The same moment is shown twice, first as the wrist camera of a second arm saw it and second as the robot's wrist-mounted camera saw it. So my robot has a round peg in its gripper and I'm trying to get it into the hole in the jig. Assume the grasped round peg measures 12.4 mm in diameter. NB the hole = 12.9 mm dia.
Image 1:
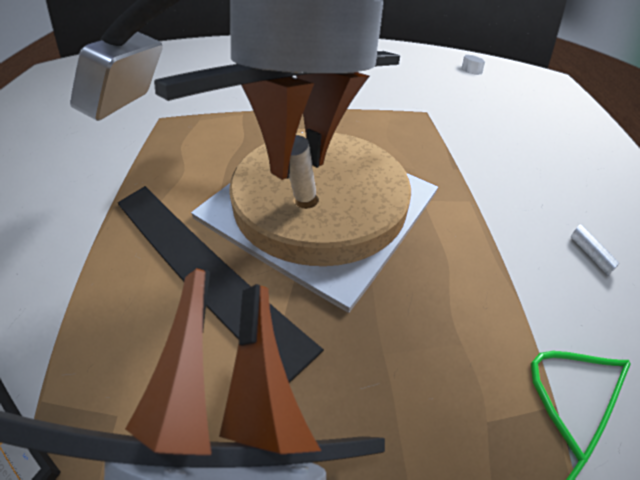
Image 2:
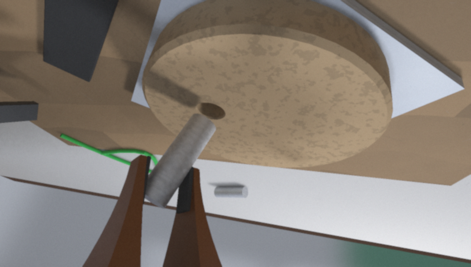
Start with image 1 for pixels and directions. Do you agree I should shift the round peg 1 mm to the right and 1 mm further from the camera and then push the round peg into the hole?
Not yet. Swing the round peg's tail end 6.0 deg to the right and 16.4 deg further from the camera, pivoting on its tip. Then make that move, and guide it straight in.
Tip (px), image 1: [304, 192]
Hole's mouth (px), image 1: [306, 200]
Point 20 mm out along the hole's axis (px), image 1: [306, 171]
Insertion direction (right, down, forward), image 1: [-0.02, 0.68, 0.74]
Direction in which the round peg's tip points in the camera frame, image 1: [0.08, 0.44, 0.90]
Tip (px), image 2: [203, 122]
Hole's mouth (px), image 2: [210, 111]
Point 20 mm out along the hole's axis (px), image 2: [200, 150]
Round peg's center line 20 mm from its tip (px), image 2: [179, 158]
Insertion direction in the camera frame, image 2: [0.18, -0.87, 0.45]
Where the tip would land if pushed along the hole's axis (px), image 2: [207, 110]
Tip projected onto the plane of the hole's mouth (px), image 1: [304, 201]
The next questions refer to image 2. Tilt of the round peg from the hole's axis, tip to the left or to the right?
Right
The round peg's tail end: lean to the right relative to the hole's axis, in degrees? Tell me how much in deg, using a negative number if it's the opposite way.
-17.4
